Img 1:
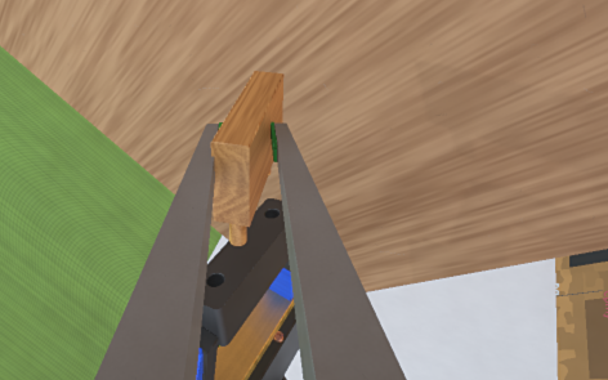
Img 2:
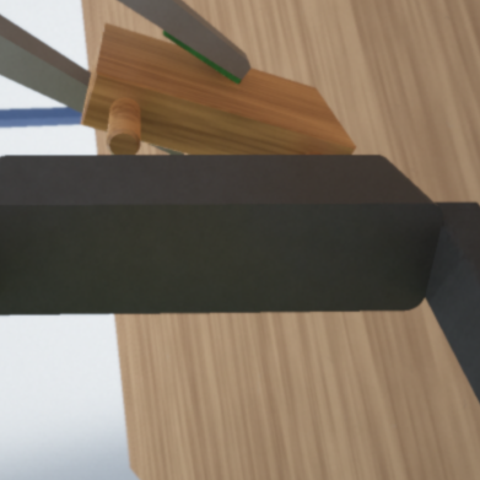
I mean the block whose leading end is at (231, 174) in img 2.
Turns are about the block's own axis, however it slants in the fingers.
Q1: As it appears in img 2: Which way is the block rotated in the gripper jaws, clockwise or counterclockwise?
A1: counterclockwise
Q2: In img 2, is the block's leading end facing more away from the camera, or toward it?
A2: toward
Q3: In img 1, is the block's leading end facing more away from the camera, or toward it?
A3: away
